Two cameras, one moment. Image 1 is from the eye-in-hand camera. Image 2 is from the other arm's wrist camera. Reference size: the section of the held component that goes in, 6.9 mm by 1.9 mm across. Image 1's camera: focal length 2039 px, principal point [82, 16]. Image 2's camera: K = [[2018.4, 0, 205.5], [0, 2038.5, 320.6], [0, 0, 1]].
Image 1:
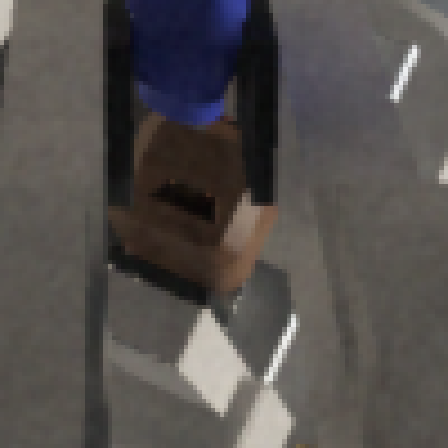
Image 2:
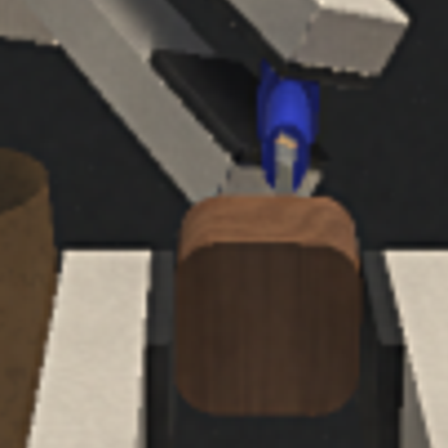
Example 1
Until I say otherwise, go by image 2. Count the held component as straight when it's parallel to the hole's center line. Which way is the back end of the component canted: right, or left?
It's canted right.
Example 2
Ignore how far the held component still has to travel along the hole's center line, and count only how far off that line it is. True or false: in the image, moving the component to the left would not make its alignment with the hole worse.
True
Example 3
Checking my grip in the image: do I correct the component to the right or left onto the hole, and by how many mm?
Left, 3.7 mm
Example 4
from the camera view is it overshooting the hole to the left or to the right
to the right
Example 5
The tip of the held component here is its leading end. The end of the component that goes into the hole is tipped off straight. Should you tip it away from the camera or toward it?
toward
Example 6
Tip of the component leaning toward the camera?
No
